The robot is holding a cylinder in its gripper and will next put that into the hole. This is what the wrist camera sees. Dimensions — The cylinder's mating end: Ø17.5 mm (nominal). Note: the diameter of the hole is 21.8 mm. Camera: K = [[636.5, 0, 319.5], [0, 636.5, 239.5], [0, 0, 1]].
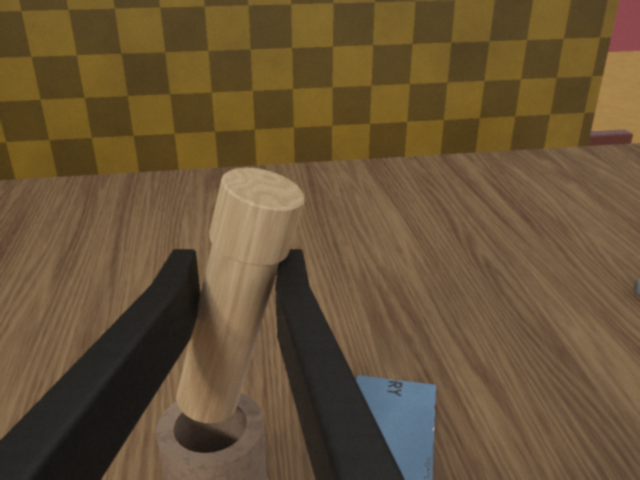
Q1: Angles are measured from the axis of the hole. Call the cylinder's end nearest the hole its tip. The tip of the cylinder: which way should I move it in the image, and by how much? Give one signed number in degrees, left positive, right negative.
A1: -15.4°
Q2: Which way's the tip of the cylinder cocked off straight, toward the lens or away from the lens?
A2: Away
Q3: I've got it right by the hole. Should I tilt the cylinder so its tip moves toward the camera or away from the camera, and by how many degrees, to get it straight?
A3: Tip toward the camera, 4.6°
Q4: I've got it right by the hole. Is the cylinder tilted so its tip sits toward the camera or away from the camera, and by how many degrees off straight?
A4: Tip away from the camera, 4.6°
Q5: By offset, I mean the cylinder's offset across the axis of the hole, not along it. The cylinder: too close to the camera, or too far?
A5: Too close
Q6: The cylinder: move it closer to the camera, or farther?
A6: Farther
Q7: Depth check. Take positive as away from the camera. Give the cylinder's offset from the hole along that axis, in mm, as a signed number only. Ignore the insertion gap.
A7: -2.1
